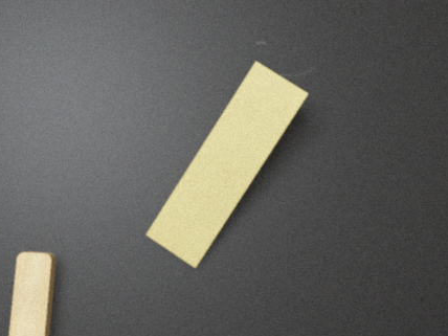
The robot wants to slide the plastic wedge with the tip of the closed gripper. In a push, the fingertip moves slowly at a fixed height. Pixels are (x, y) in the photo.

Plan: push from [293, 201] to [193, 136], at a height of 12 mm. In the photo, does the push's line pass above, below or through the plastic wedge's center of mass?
Below it

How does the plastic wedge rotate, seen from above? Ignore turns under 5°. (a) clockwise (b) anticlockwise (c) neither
a
